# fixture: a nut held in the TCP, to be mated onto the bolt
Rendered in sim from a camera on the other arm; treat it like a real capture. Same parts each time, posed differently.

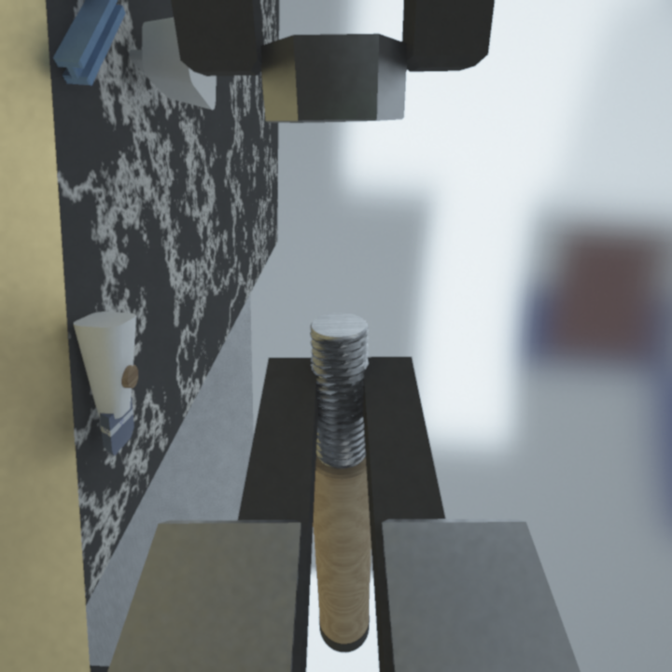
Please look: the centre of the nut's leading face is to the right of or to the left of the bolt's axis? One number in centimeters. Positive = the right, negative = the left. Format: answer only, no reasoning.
0.0

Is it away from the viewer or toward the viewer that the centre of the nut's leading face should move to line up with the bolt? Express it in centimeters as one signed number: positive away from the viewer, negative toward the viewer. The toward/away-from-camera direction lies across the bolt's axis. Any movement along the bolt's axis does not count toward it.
0.0

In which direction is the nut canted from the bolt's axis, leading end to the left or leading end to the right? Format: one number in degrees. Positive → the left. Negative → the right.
0

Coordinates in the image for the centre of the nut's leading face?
(335, 121)

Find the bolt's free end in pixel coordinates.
(338, 324)

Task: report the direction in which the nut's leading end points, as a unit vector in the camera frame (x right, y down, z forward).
[0.02, 0.89, 0.46]

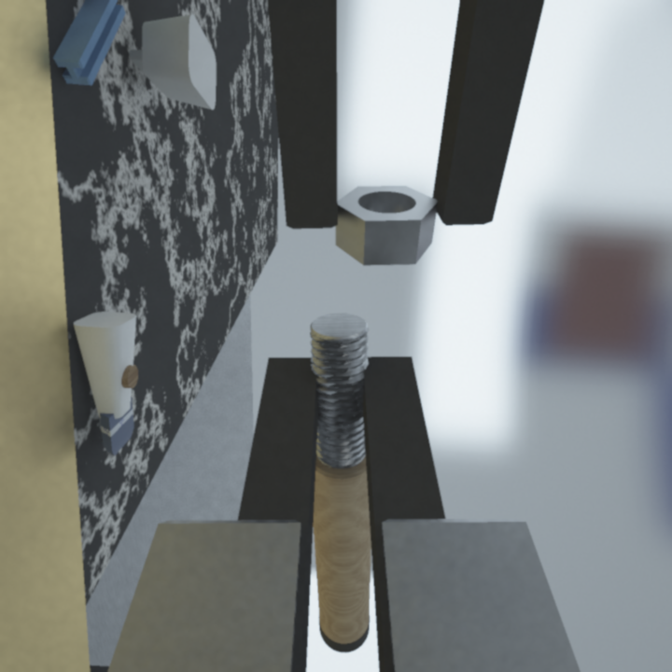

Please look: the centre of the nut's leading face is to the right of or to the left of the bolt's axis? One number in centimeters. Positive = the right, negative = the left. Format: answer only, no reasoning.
0.9

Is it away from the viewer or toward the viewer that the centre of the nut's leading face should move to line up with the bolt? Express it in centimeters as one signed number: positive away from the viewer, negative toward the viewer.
-2.1

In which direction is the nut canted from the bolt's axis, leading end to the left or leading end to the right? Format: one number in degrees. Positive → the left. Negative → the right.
1

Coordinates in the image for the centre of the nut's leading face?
(383, 245)

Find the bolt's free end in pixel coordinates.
(338, 324)

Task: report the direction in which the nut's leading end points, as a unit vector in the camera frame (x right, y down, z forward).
[0.01, 0.78, 0.63]

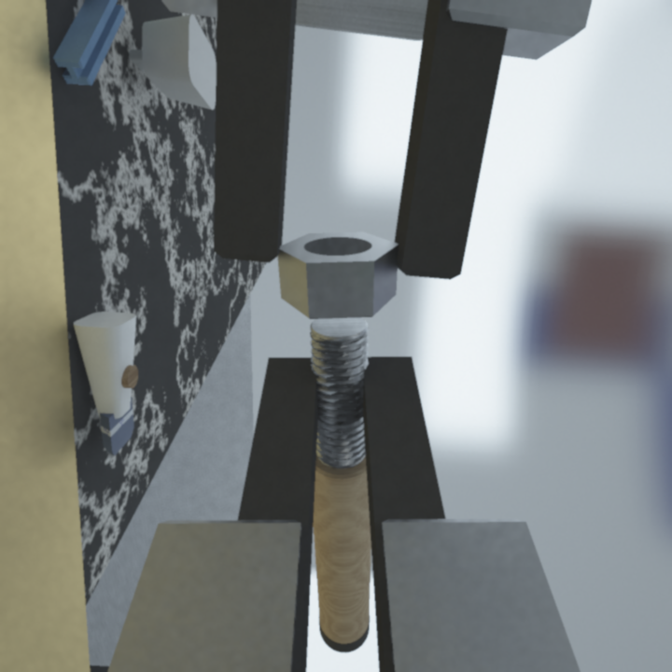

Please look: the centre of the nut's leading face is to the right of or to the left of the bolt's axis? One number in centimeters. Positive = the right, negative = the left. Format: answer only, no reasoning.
0.0

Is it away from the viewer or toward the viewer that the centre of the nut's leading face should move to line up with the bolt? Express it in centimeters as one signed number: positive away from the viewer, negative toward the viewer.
0.0

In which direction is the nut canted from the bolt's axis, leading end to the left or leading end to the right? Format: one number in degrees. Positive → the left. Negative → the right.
0

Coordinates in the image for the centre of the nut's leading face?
(338, 297)

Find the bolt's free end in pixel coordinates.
(338, 324)

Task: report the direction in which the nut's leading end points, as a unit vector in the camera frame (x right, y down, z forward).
[0.02, 0.89, 0.46]
